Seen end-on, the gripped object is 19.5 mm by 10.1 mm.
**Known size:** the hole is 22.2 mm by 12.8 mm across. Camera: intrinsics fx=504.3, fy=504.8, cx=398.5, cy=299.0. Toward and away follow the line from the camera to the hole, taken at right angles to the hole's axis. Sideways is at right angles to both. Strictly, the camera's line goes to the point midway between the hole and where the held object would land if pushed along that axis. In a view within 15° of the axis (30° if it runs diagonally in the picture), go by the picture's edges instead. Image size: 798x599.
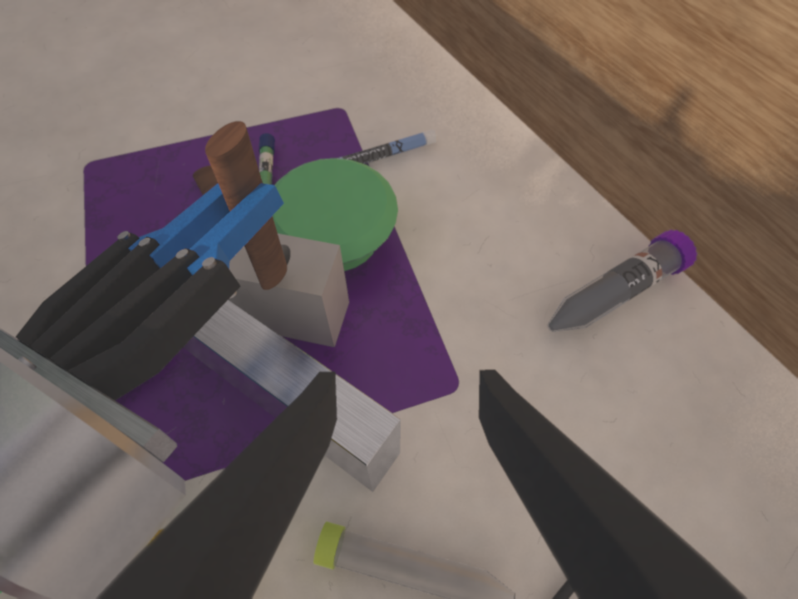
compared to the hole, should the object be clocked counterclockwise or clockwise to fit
counterclockwise

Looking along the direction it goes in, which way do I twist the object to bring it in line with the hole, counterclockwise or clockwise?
Twist it 17° counterclockwise.

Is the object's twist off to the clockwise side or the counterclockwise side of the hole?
clockwise

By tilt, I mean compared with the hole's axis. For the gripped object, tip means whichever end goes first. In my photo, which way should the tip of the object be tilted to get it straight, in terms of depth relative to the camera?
Toward the camera

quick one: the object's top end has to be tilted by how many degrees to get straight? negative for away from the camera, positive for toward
-5°

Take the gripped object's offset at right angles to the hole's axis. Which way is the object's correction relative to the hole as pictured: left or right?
Right

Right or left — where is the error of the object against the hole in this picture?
Left

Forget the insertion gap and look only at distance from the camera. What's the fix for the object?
Move it away from the camera.

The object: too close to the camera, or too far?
Too close
